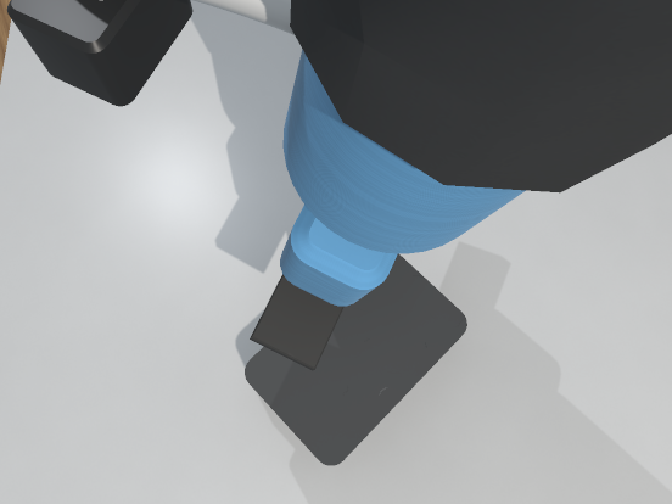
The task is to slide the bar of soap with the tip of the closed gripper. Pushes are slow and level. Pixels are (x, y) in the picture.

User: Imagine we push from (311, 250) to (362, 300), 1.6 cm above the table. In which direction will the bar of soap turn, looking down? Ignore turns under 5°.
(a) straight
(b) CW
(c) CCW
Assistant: b
